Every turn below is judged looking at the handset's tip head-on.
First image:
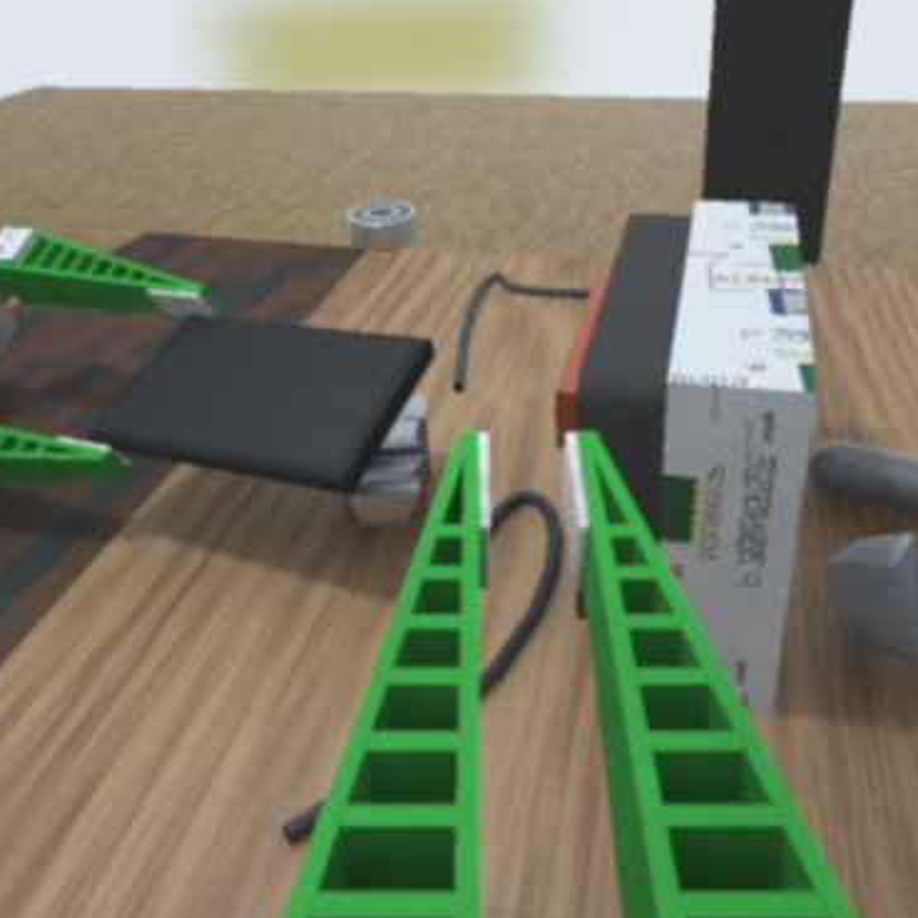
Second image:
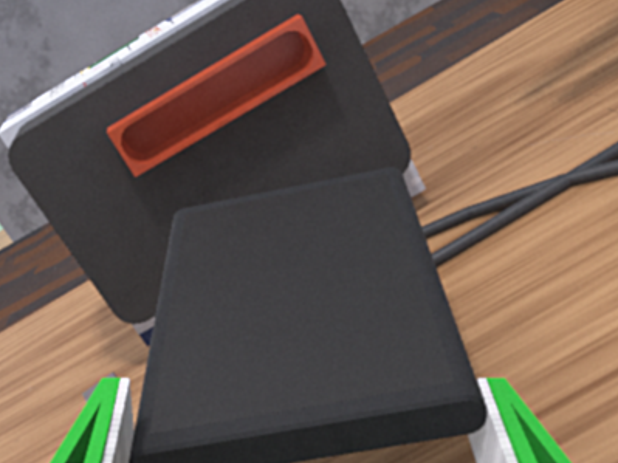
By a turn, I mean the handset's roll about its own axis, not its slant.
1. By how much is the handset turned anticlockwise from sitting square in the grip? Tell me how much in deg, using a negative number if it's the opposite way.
-12
